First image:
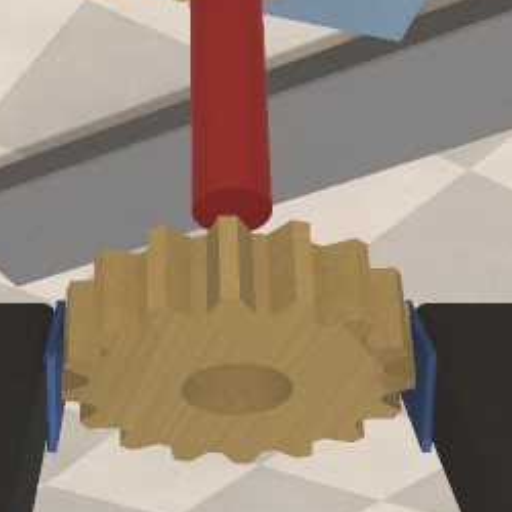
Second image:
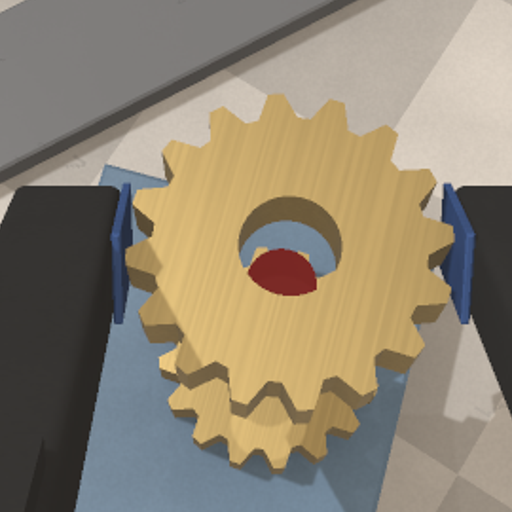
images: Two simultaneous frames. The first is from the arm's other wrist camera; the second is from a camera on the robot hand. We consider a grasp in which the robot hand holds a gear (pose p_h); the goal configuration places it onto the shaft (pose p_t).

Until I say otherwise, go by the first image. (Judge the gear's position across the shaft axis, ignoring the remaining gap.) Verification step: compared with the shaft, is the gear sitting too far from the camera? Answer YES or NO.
NO
